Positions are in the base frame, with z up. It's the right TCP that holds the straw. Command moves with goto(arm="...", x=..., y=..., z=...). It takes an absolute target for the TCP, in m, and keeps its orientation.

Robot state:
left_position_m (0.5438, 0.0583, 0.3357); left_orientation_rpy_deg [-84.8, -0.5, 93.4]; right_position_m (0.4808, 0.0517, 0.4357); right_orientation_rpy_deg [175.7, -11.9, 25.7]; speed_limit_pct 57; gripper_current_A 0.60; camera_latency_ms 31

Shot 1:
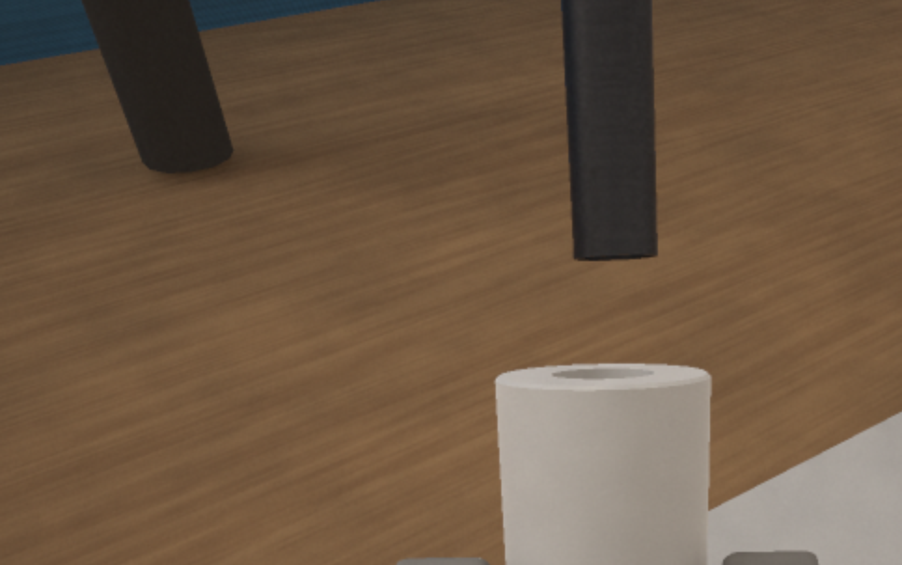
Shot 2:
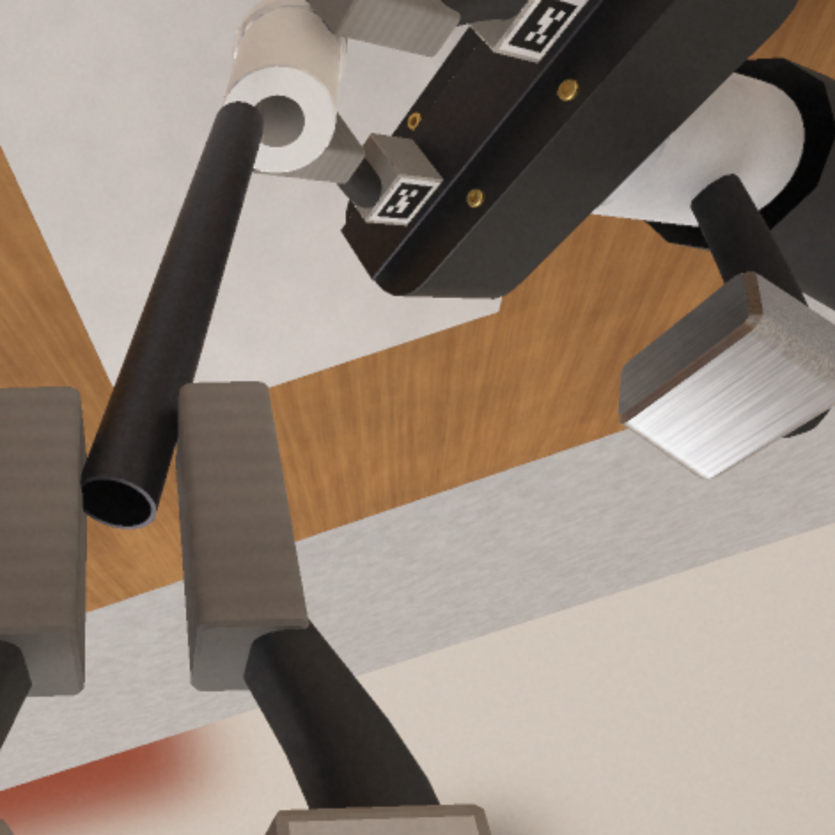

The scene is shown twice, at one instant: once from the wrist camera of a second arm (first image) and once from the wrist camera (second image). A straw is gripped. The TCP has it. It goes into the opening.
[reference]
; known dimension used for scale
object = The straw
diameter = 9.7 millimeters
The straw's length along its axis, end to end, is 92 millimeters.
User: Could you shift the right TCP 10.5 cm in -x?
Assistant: goto(arm="right", x=0.3758, y=0.0517, z=0.4357)
